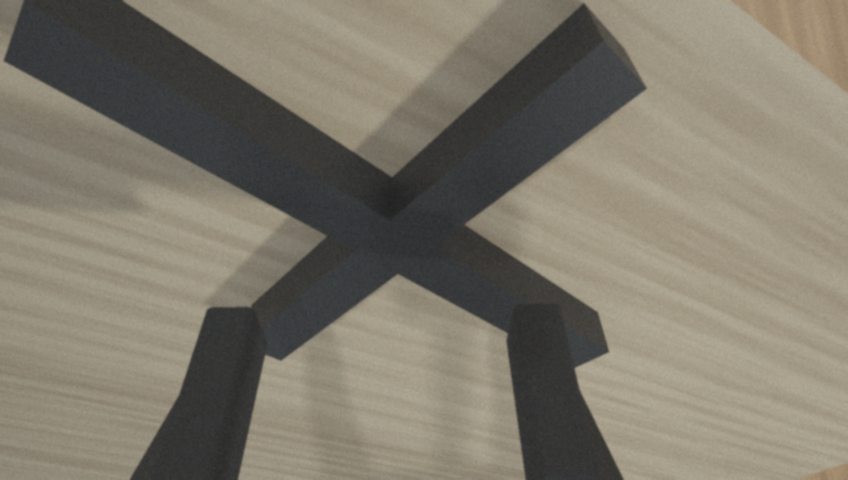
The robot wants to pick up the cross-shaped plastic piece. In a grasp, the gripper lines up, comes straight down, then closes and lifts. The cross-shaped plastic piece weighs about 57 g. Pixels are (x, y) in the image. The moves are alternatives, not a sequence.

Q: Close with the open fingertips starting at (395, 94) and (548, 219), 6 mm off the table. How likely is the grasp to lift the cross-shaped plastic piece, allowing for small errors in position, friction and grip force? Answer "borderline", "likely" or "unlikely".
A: likely

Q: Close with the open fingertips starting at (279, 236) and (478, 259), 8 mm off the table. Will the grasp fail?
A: Yes.

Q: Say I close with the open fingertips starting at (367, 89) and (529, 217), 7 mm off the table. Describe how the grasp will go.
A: It's held firmly, and lifts cleanly.

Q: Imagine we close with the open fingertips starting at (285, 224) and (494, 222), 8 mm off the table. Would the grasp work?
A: Yes.

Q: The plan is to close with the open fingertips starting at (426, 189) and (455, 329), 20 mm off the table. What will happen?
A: The fingers miss it, and close on air.

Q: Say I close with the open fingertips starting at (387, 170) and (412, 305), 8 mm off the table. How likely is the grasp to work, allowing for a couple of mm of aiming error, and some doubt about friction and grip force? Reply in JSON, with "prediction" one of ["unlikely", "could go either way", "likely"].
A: {"prediction": "could go either way"}
